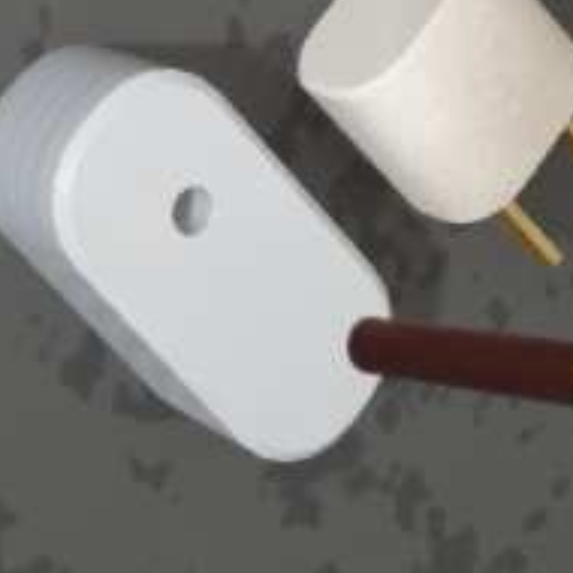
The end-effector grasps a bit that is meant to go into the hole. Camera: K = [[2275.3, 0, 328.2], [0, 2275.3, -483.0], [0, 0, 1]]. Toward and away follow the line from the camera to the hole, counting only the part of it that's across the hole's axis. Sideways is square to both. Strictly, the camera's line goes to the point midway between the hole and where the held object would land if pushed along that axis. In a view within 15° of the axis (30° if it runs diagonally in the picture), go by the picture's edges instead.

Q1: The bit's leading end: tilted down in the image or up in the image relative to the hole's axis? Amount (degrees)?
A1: 8.8 deg down
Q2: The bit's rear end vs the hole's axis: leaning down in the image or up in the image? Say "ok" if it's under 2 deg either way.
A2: Up
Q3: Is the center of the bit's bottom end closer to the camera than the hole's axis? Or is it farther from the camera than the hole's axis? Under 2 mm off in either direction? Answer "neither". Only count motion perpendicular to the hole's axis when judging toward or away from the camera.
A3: Closer
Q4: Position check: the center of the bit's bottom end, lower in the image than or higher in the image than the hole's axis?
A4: Lower
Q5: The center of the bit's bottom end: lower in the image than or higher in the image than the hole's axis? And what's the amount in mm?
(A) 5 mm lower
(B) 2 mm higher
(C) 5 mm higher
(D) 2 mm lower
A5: A
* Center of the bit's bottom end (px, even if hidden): (366, 344)
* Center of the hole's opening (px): (194, 211)
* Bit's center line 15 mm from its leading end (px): (468, 359)
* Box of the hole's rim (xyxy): [173, 187, 214, 235]
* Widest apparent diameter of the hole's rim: 49 px
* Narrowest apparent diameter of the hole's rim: 40 px
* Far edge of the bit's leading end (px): (383, 351)
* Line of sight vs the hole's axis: 32.5 deg
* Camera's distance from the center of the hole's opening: 25.0 cm
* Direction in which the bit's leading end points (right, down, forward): [-0.54, 0.22, 0.81]
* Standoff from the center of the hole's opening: 43 mm
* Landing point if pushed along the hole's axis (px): (131, 237)
